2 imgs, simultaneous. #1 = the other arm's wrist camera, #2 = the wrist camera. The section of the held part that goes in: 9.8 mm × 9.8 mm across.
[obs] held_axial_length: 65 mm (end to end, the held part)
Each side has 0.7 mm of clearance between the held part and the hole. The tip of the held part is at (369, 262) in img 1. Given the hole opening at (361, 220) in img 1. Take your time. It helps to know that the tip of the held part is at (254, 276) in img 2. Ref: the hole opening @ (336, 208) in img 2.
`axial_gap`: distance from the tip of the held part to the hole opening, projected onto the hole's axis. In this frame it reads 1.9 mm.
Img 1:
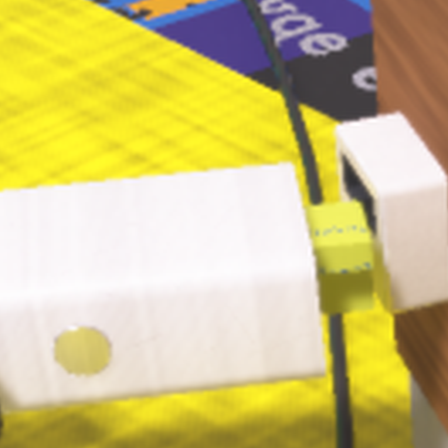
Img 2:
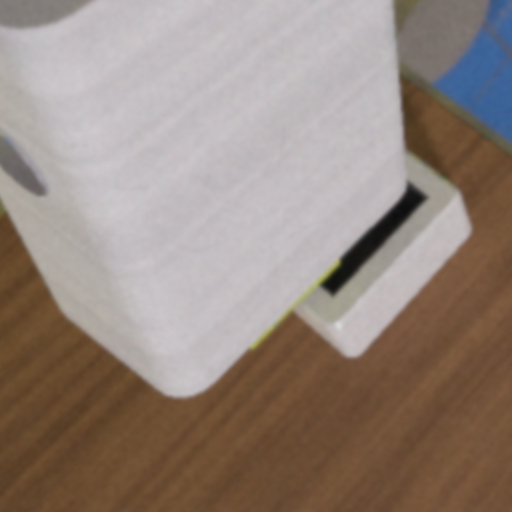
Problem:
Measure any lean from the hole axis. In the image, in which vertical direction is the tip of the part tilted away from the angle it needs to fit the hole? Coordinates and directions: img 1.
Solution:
Down

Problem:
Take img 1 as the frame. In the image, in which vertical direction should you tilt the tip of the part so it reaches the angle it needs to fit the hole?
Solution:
Up

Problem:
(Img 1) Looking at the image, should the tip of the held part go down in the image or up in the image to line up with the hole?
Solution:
up

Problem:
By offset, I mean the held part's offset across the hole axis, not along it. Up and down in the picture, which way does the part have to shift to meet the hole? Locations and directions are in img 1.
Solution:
Up

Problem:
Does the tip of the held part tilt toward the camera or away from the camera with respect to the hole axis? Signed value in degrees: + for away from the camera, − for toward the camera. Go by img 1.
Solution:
-10

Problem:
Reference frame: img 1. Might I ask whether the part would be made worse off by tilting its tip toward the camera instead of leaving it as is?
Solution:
Yes

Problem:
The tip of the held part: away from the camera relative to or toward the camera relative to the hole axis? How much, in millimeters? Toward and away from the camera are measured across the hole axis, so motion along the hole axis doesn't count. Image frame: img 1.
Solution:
7.5 mm toward

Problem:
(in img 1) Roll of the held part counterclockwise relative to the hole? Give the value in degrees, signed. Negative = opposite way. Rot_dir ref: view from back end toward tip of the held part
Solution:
4
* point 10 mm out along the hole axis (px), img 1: (274, 238)
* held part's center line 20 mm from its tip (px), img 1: (183, 281)
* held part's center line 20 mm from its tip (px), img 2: (214, 132)
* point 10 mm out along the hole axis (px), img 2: (307, 157)
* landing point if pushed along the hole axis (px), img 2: (261, 284)
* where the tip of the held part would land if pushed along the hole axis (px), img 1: (386, 258)

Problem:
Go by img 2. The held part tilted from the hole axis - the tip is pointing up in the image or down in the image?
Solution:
down

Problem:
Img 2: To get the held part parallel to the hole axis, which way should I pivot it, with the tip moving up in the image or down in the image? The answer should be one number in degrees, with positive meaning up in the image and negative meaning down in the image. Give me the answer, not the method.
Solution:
9
